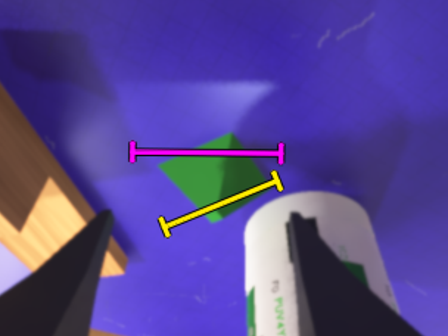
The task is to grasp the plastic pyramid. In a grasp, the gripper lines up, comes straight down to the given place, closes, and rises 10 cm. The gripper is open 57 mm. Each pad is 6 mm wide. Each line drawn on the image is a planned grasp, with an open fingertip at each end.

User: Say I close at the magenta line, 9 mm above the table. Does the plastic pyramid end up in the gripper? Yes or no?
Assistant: No
